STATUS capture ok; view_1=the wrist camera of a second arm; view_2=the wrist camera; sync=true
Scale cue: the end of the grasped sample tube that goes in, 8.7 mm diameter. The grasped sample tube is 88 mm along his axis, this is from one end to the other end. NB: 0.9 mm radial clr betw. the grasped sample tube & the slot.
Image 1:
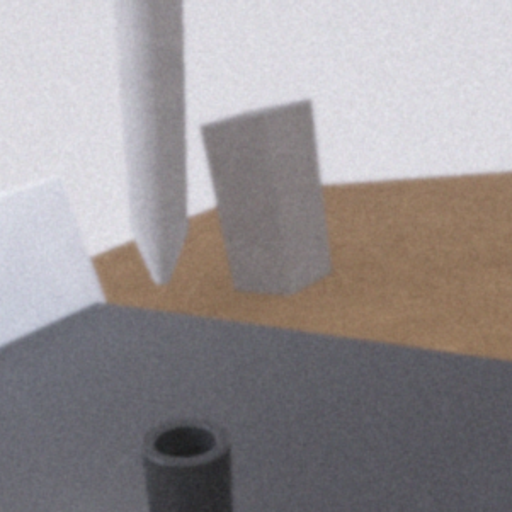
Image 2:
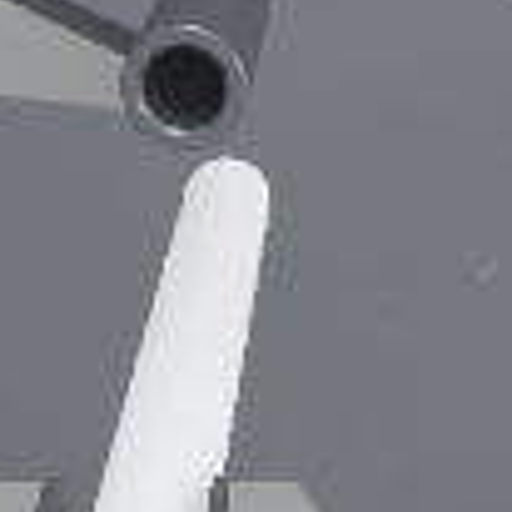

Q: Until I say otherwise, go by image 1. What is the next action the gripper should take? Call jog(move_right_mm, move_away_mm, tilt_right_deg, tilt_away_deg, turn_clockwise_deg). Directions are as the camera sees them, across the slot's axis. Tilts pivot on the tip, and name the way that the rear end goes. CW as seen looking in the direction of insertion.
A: jog(1.4, -8.3, -3, -1, 0)
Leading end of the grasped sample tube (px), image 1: (162, 282)
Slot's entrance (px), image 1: (185, 439)
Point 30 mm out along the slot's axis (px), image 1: (168, 253)
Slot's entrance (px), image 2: (183, 90)
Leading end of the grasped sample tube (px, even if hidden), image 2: (234, 169)
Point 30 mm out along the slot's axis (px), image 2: (150, 174)
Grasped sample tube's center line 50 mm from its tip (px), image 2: (180, 405)
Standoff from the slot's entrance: 24 mm
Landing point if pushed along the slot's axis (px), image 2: (251, 103)
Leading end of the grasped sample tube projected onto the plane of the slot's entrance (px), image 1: (175, 416)
